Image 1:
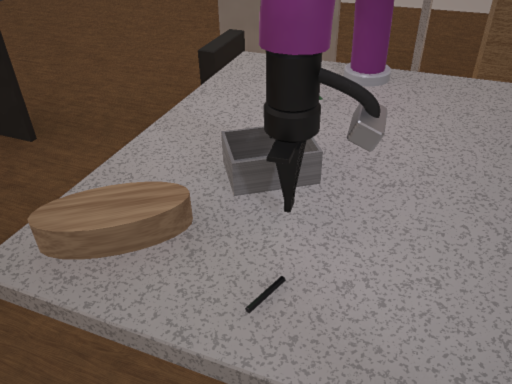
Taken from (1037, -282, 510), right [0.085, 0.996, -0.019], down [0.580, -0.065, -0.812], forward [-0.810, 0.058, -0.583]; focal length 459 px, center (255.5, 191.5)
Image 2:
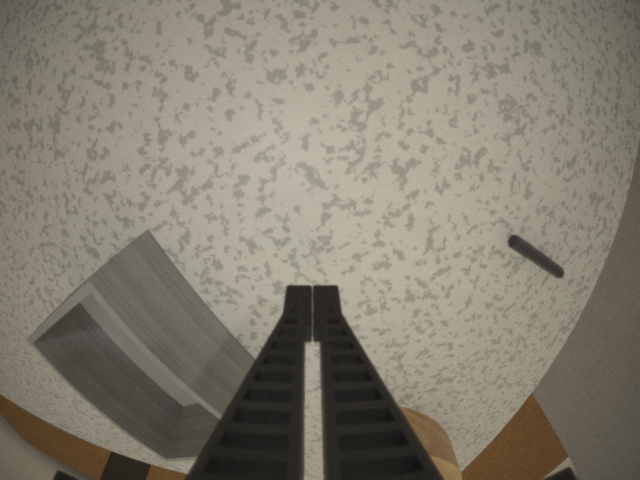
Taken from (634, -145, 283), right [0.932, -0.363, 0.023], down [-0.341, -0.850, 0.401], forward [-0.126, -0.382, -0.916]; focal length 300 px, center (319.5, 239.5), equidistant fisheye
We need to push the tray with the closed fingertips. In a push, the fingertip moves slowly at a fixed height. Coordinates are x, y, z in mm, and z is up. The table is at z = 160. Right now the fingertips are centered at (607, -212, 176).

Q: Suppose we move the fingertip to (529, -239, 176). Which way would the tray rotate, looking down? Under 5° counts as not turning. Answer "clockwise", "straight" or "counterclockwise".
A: clockwise
